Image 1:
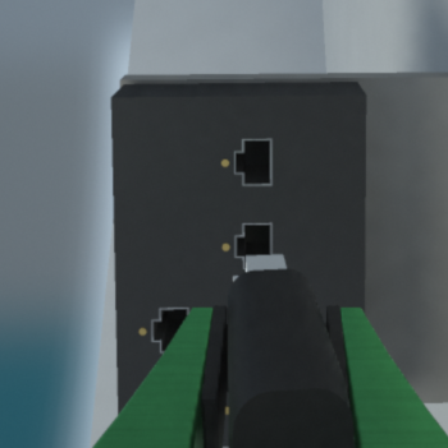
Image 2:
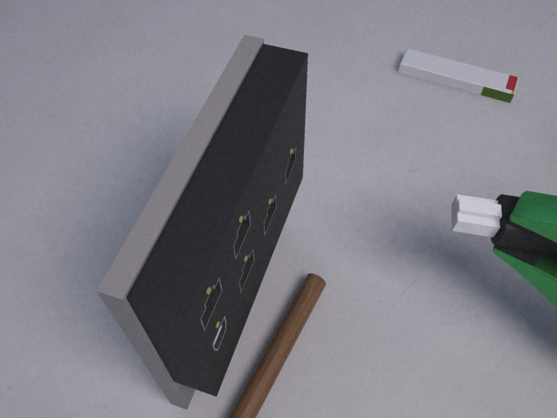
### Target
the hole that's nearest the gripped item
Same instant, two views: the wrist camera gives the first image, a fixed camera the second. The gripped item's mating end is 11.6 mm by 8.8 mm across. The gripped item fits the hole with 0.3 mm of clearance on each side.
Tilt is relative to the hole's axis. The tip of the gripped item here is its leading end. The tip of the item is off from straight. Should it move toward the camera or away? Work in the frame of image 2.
away
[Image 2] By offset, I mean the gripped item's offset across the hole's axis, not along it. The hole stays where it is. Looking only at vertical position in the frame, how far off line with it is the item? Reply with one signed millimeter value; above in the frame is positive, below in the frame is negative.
-1.6 mm
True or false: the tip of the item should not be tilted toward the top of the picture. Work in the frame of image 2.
False
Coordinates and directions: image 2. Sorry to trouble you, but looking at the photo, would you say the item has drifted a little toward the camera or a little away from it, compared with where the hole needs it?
away
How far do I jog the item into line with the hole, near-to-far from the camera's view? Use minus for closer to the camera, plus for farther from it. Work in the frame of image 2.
-0.9 mm
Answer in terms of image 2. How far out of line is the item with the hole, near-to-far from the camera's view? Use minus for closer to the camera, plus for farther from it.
+0.9 mm
